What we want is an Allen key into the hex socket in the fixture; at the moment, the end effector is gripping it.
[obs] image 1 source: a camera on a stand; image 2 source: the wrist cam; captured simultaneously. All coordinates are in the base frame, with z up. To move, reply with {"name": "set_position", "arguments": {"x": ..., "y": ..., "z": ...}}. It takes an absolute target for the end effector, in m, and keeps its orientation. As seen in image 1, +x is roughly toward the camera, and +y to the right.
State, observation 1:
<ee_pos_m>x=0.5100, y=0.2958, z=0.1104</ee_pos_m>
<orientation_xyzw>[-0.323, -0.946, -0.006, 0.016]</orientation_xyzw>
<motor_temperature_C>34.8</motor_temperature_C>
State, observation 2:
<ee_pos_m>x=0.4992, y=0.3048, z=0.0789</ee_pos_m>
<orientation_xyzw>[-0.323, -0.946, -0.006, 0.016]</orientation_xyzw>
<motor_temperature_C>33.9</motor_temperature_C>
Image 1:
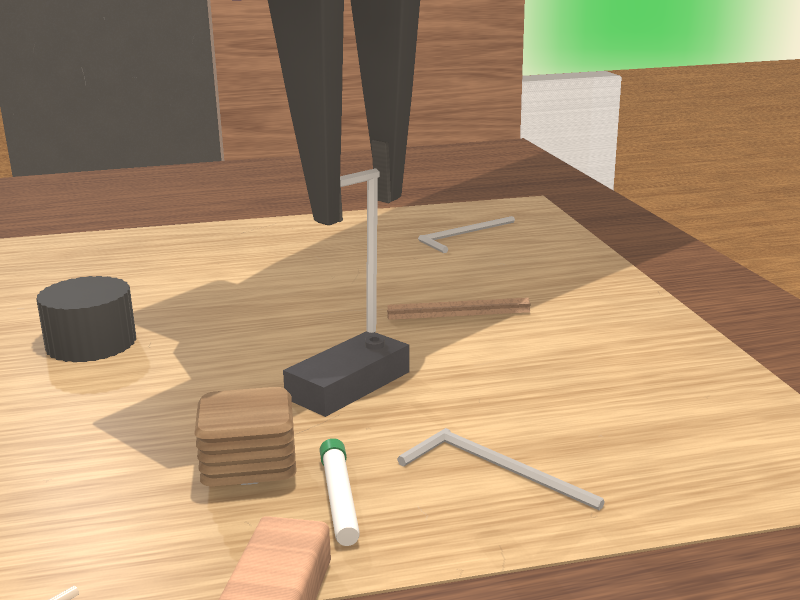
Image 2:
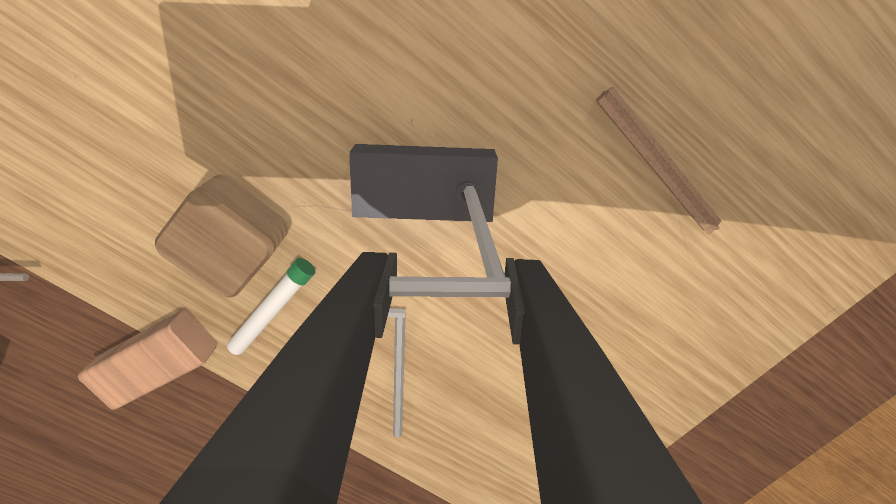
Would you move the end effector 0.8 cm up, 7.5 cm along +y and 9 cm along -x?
{"name": "set_position", "arguments": {"x": 0.4092, "y": 0.3798, "z": 0.0869}}
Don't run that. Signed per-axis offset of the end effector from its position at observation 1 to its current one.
x=-0.0108, y=0.0090, z=-0.0315
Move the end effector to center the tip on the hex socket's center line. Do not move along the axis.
{"name": "set_position", "arguments": {"x": 0.5012, "y": 0.3065, "z": 0.0789}}
